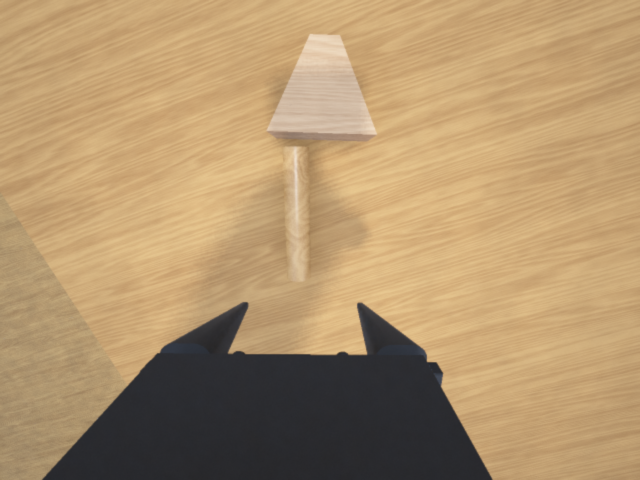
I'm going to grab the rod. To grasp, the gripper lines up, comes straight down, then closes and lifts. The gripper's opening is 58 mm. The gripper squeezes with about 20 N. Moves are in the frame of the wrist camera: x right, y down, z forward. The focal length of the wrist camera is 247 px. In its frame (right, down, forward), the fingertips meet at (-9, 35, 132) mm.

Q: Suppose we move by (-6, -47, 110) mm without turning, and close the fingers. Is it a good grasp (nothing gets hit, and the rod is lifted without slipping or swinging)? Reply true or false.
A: true

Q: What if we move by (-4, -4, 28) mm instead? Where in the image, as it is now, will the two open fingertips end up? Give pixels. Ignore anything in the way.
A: (254, 287) and (343, 287)

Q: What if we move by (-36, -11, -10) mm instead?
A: (170, 288) and (287, 288)

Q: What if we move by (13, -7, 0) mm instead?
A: (272, 290) and (381, 291)

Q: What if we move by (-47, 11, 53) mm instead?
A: (206, 300) and (283, 300)
